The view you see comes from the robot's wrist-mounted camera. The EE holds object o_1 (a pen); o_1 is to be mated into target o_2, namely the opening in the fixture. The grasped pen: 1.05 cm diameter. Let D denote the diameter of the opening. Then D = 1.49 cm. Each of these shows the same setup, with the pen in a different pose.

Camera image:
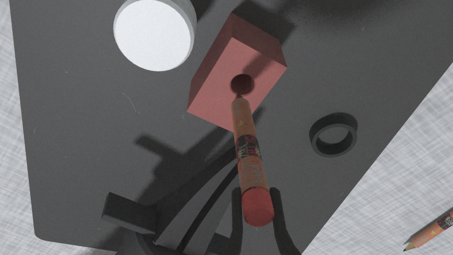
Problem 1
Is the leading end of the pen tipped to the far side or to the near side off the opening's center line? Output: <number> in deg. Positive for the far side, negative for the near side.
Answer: 7
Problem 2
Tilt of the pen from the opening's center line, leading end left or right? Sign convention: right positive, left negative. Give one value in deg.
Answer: -3
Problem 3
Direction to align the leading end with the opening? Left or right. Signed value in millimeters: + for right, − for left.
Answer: 3.2
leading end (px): (238, 93)

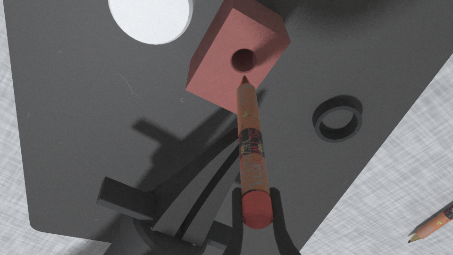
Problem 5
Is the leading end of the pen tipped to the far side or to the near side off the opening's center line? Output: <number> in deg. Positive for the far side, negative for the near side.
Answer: 0
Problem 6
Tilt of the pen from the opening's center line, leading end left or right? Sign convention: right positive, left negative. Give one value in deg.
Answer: 0
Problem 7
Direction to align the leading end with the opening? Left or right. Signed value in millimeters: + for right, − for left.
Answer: 0.6
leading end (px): (244, 76)

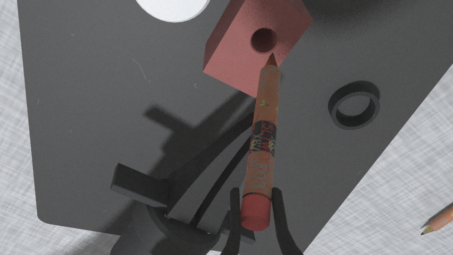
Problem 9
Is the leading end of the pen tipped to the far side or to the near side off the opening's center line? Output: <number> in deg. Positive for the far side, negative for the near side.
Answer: -7
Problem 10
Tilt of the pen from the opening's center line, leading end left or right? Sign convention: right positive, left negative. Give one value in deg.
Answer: 12
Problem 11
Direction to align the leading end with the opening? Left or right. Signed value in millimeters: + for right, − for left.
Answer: -2.8
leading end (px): (272, 53)

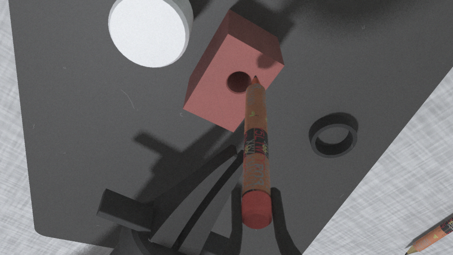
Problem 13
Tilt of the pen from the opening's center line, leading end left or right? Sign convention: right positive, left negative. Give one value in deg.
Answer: 3
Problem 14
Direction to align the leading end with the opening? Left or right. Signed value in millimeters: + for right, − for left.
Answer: -9.8
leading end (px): (255, 76)

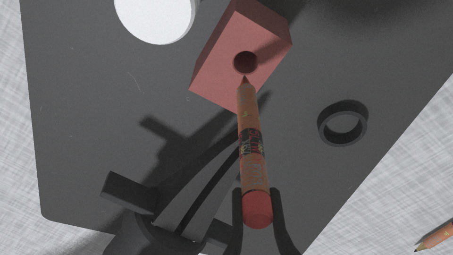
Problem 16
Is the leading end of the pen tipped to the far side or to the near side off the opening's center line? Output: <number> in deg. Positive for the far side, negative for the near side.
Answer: 0
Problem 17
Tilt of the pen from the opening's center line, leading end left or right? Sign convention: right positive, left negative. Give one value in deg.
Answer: -4
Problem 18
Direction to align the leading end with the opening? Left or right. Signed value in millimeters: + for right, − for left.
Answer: 0.6
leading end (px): (244, 76)

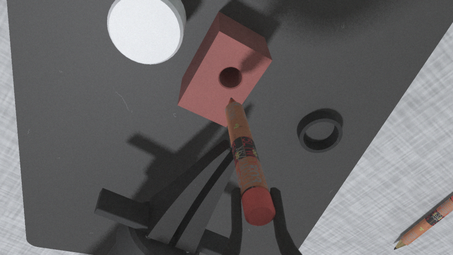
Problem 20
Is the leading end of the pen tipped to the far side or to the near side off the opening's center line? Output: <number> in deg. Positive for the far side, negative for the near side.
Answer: 6
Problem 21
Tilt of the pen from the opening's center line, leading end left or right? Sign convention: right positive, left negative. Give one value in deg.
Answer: -4
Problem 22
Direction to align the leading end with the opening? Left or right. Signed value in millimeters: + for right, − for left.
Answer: 0.7
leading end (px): (231, 98)

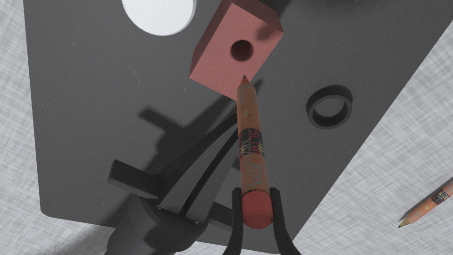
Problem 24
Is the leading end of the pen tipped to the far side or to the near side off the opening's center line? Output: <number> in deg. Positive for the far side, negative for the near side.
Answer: 0
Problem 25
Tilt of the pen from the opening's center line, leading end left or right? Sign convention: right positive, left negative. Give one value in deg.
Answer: 0
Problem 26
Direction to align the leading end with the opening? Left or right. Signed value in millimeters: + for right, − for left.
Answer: 0.0
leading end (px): (244, 76)

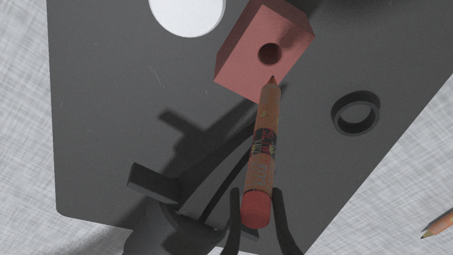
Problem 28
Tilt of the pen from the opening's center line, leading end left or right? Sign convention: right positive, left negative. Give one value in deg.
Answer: 8
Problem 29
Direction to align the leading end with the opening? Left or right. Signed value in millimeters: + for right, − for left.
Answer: 0.4
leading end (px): (272, 76)
